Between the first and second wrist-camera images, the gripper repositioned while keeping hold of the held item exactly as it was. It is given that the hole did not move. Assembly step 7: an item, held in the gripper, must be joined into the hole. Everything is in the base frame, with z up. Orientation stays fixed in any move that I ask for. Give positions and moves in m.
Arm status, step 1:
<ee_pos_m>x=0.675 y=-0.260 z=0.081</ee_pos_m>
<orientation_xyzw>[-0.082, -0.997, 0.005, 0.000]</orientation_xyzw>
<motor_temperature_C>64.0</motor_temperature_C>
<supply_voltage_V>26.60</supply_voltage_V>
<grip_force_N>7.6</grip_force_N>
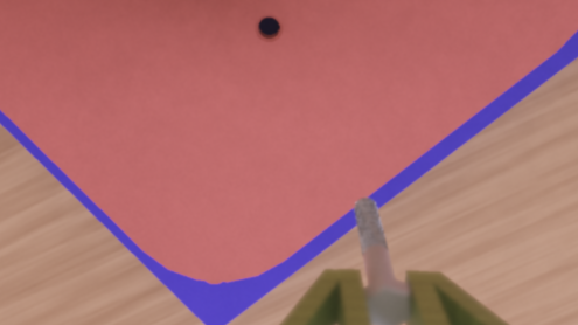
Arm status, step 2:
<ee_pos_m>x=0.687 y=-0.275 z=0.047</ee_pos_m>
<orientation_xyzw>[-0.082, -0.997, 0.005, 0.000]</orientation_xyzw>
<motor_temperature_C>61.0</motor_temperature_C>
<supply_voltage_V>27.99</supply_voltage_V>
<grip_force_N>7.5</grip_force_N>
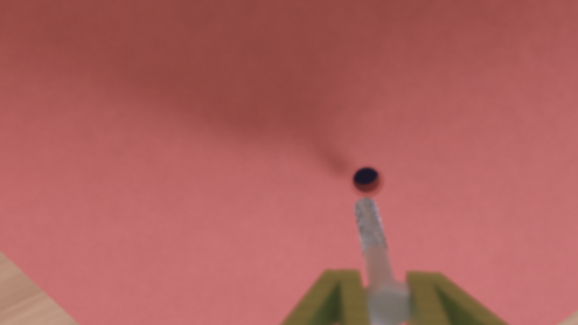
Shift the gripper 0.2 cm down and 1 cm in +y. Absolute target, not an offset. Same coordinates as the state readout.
x=0.687 y=-0.265 z=0.045
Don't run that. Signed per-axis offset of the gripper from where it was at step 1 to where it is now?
x=0.012 y=-0.015 z=-0.034
